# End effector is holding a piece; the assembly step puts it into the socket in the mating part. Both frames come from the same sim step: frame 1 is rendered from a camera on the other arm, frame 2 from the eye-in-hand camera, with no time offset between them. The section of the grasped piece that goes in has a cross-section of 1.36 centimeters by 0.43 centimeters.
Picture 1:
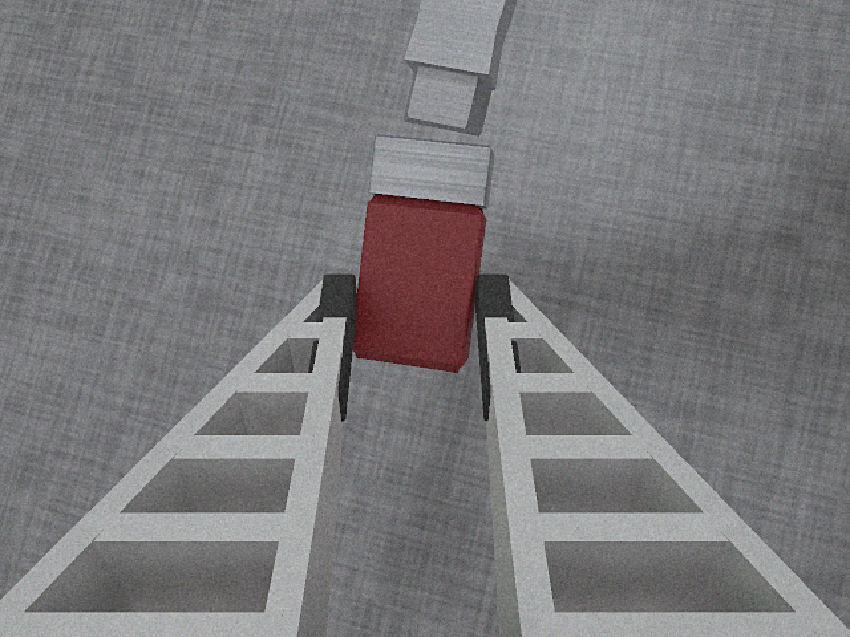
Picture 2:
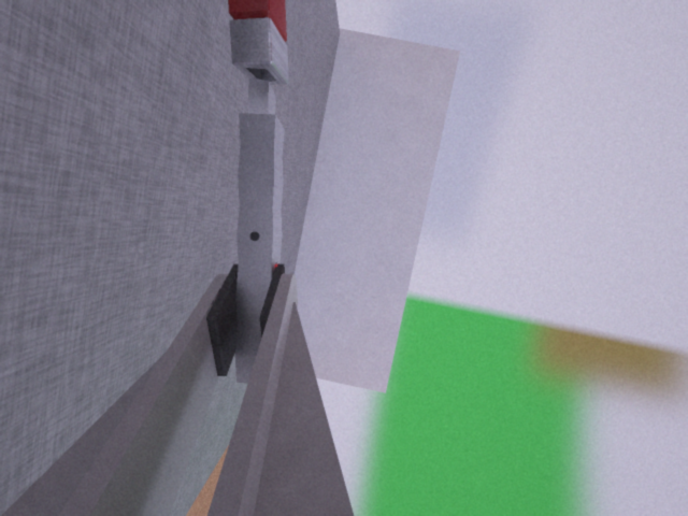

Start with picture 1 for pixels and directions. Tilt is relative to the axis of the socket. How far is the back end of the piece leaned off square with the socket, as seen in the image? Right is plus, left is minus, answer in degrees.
7°
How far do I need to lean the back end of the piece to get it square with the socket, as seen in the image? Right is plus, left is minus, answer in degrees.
-7°
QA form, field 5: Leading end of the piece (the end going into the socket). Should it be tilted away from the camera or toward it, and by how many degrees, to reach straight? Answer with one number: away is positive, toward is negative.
2°
